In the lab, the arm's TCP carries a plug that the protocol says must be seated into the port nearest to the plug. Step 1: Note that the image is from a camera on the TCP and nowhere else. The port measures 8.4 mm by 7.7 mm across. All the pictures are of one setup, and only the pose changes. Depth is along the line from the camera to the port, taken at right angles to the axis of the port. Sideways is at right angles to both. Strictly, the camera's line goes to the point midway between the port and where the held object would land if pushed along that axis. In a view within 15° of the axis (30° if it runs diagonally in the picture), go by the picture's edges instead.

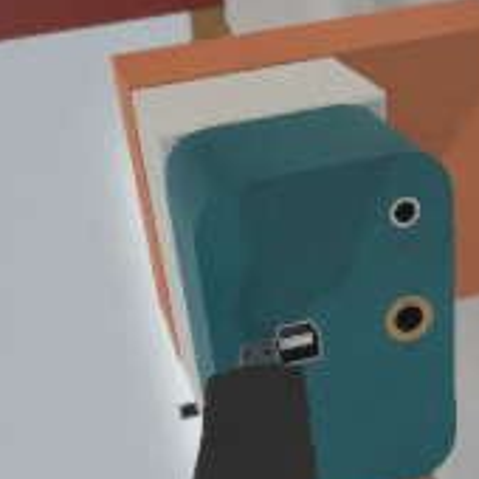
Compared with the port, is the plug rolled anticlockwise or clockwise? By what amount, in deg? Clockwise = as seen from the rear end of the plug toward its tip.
Anticlockwise, 1°
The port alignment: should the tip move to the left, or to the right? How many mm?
Right, 7.4 mm
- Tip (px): (259,356)

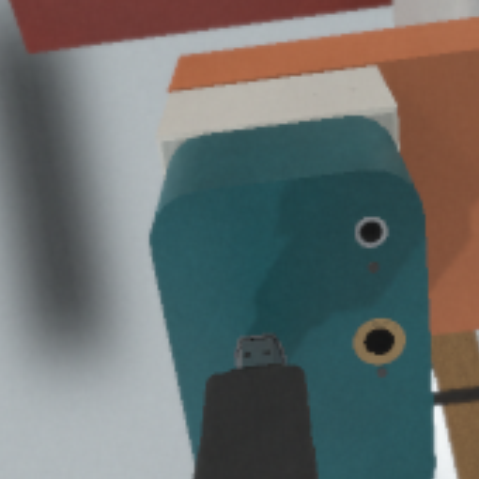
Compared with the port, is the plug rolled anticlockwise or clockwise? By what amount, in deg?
0°
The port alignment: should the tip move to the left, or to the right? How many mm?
0.0 mm
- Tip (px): (259,356)

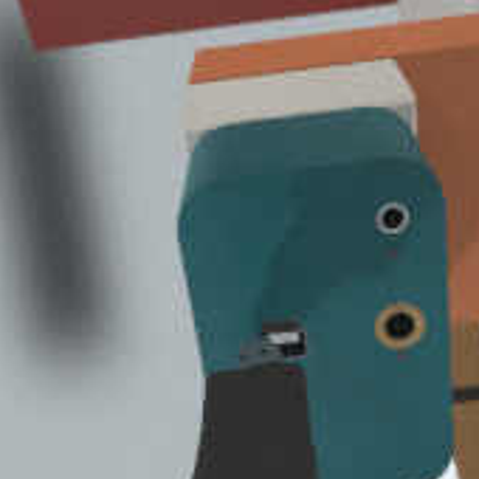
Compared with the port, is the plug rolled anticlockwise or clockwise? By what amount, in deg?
Anticlockwise, 10°
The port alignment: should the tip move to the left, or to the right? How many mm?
Right, 4.5 mm
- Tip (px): (259,356)
